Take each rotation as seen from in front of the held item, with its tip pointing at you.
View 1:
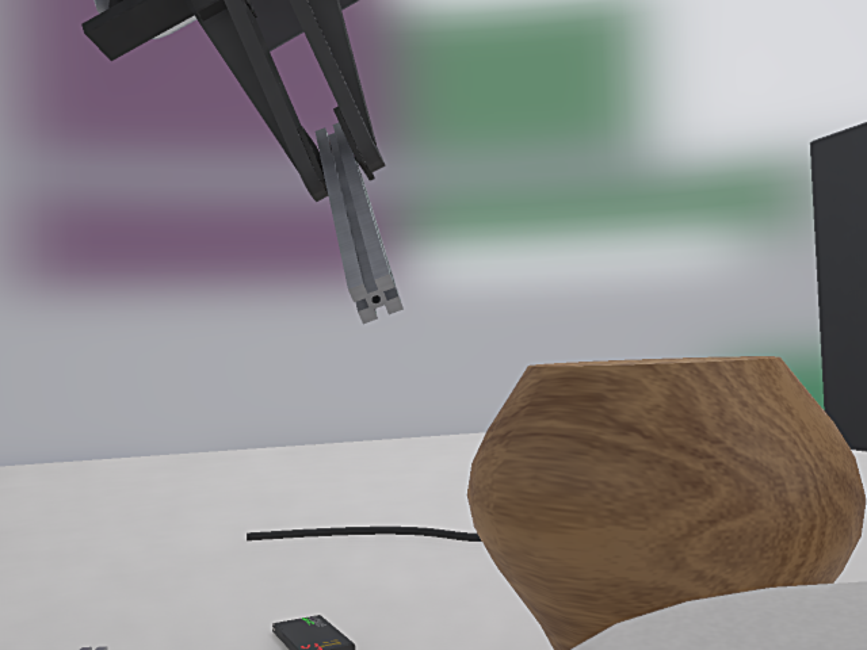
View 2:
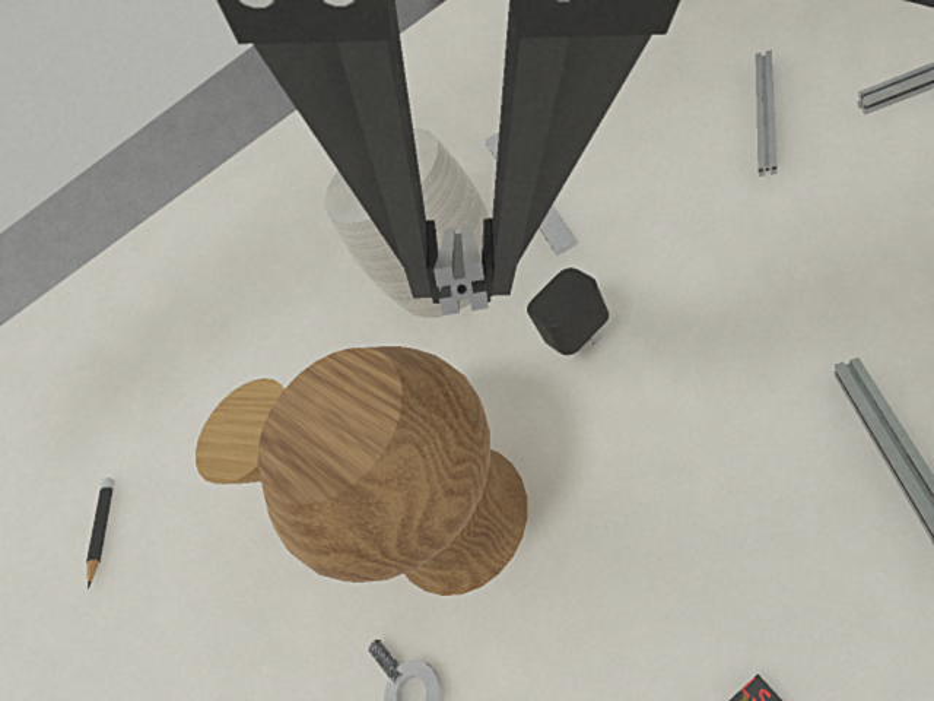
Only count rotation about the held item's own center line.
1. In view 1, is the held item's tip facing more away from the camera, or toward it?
Toward
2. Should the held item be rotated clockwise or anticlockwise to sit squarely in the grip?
Anticlockwise
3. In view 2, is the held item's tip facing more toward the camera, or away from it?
Away
